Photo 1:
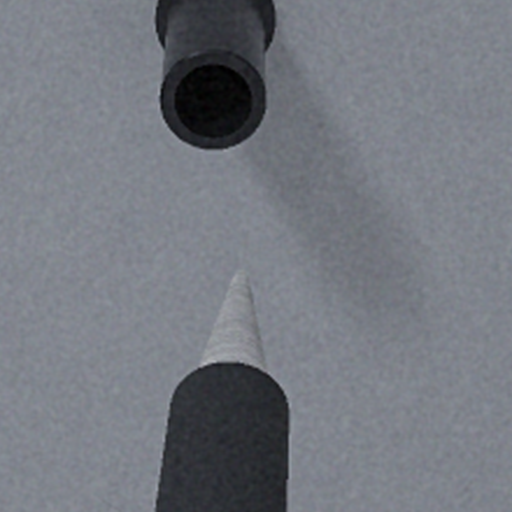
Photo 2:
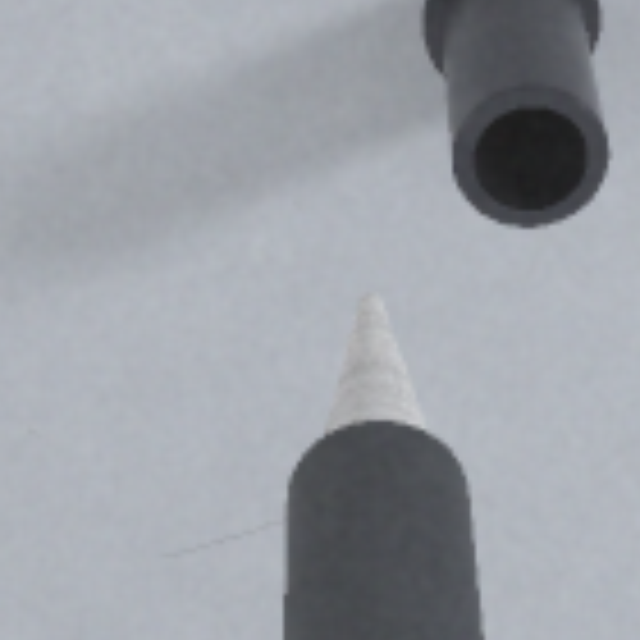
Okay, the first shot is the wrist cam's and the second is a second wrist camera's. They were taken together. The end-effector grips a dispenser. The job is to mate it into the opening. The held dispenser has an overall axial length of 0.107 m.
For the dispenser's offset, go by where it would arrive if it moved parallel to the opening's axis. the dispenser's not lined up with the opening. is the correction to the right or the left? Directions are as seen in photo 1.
to the left
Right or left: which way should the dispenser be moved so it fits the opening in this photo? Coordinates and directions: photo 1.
left
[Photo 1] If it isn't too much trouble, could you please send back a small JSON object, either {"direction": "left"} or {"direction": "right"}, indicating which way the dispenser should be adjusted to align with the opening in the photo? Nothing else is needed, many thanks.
{"direction": "left"}
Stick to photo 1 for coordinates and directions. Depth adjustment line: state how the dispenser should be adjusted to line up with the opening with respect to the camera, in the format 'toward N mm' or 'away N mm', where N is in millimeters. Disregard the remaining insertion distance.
toward 15.1 mm
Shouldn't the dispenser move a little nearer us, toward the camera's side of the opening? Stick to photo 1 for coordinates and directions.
Yes
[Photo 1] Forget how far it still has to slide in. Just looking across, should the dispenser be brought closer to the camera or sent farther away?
closer
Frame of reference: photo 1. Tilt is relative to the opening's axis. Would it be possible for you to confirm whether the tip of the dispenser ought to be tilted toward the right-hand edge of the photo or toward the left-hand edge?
It ought to be tilted toward the left-hand edge.
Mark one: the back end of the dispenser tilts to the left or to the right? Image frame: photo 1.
left
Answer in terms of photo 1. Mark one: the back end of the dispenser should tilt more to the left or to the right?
right
